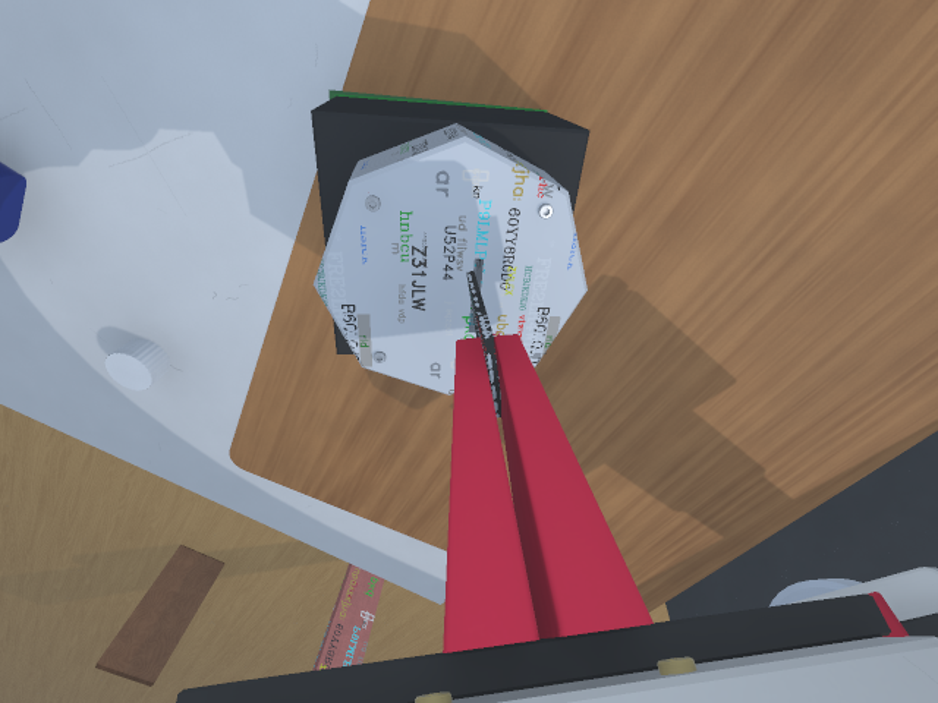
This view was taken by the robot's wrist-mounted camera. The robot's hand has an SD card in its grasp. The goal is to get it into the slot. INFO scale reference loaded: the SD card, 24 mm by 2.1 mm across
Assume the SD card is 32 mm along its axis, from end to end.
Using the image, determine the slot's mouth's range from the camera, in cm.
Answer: 13.8 cm

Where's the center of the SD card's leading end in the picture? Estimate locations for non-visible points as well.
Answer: (475, 309)

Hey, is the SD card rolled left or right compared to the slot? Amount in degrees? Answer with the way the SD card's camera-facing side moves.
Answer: left, 12.3°

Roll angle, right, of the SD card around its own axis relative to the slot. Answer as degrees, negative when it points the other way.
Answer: -12.3

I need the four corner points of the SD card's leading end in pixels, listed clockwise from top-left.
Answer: (466, 271), (473, 270), (484, 343), (477, 344)

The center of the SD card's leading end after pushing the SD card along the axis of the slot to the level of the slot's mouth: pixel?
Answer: (471, 293)

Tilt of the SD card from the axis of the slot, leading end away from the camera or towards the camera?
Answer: towards

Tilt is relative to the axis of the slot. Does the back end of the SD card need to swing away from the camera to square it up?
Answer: No

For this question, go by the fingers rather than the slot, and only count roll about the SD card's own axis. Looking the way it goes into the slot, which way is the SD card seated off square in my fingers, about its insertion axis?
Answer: Counterclockwise

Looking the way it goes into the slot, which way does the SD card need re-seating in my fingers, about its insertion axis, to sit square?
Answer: Clockwise

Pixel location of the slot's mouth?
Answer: (475, 297)

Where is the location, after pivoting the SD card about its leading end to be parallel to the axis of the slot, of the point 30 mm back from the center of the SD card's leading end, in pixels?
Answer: (491, 371)

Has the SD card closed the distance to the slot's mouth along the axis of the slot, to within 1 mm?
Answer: no

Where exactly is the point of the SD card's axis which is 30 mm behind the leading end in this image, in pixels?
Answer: (493, 374)

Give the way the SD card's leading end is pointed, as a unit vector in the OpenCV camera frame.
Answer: [-0.12, -0.58, 0.81]

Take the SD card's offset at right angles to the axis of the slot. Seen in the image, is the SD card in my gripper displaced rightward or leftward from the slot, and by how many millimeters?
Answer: Leftward, 1 mm

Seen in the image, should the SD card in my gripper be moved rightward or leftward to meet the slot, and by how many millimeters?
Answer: Rightward, 1 mm

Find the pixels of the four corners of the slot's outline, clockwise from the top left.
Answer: (474, 258), (483, 258), (476, 332), (468, 332)
